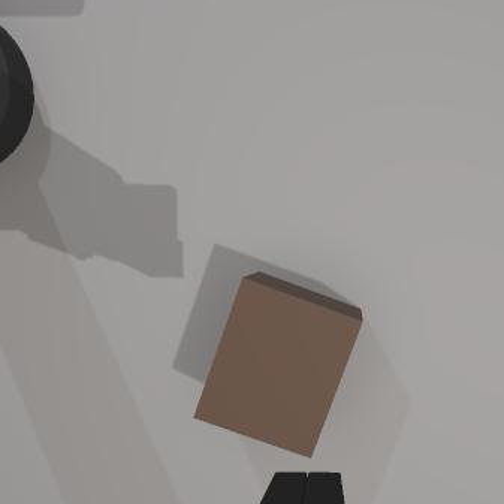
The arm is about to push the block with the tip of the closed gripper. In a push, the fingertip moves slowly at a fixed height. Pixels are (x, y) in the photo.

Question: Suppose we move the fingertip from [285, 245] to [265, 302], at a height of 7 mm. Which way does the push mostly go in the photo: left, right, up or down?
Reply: down

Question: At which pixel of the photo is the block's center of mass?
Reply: [283, 359]

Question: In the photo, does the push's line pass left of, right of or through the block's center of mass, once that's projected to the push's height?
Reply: Left of it

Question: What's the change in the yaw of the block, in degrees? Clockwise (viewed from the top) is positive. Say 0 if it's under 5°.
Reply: -20
